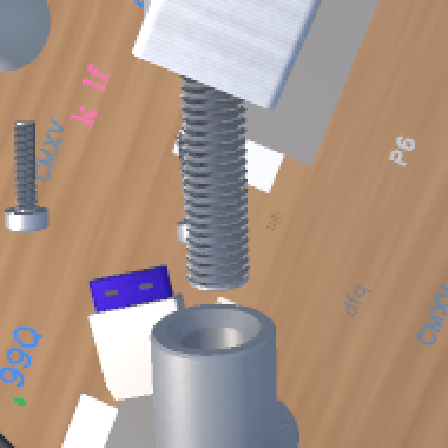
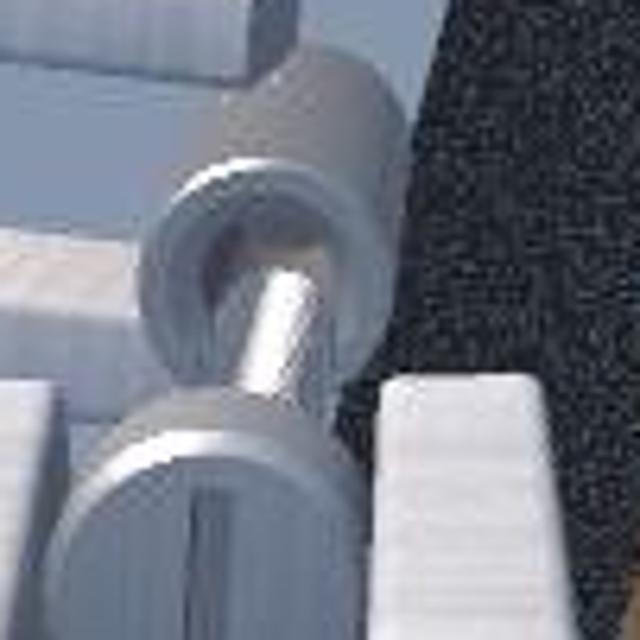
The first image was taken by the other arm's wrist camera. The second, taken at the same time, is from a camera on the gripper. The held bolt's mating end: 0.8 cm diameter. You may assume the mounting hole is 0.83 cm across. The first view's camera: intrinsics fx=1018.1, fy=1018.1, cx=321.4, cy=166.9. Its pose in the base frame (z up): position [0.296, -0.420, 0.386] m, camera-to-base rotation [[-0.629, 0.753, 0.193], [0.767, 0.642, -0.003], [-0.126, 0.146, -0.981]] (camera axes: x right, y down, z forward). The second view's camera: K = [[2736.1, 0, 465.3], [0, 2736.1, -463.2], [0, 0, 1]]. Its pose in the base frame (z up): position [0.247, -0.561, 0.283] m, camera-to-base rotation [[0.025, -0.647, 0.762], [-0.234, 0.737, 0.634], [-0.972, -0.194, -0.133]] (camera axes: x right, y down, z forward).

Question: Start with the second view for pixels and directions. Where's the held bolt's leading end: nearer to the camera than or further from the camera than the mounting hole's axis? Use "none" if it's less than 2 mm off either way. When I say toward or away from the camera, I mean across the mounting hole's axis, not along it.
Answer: none
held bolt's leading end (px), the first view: (218, 279)
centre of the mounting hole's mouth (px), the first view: (213, 328)
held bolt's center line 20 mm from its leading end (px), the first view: (213, 125)
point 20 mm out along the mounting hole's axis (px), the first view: (208, 177)
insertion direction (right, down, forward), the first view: [0.00, 0.96, 0.29]
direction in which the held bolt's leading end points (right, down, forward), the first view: [0.00, 0.96, 0.29]
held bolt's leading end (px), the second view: (276, 332)
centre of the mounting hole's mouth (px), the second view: (264, 288)
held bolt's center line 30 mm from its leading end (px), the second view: (226, 528)
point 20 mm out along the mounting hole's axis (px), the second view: (232, 398)
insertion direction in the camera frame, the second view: [0.01, -0.02, 1.00]
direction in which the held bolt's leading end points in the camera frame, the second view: [0.01, -0.02, 1.00]
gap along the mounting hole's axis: 6.0 mm
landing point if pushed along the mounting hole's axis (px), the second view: (284, 301)
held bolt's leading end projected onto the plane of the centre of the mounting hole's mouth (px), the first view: (220, 323)
